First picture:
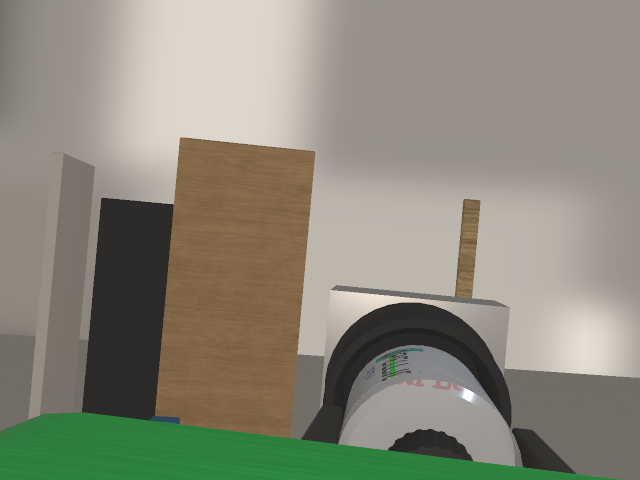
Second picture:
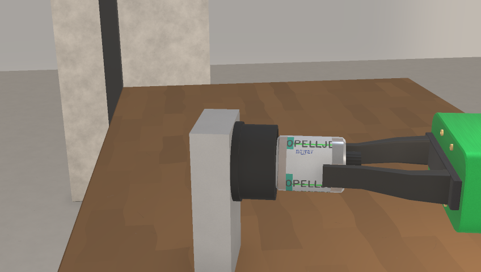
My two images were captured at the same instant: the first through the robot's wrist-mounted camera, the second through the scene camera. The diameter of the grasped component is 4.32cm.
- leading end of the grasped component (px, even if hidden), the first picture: (415, 412)
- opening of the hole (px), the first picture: (415, 411)
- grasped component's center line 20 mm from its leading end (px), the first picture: (419, 432)
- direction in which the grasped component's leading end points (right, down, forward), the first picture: [0.11, 0.01, 0.99]
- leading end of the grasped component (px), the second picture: (277, 162)
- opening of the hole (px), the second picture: (276, 162)
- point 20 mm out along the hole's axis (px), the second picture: (302, 163)
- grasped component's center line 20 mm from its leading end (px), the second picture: (302, 163)
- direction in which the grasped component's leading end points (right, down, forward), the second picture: [-0.99, -0.03, 0.11]
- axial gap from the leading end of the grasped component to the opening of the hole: 0 mm
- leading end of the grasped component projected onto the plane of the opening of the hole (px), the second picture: (276, 162)
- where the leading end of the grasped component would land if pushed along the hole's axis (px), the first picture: (415, 412)
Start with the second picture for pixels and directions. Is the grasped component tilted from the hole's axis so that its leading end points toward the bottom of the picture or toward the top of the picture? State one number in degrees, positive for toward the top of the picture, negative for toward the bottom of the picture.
0
